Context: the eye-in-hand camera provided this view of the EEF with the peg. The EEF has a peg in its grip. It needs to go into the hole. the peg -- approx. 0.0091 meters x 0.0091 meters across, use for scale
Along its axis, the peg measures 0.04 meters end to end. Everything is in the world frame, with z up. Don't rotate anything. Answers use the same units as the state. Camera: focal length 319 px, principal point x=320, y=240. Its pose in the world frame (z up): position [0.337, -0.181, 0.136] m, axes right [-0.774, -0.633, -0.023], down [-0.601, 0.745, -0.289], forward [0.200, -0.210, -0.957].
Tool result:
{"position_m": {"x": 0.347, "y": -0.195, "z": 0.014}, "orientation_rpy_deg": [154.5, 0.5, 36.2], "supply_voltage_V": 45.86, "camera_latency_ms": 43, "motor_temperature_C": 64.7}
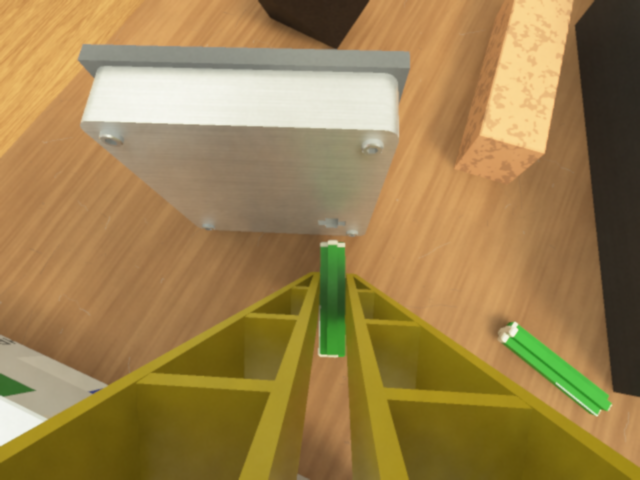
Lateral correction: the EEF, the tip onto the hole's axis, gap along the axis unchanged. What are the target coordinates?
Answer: {"x": 0.348, "y": -0.195, "z": 0.015}

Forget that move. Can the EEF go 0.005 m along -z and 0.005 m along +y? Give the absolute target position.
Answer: {"x": 0.347, "y": -0.190, "z": 0.009}
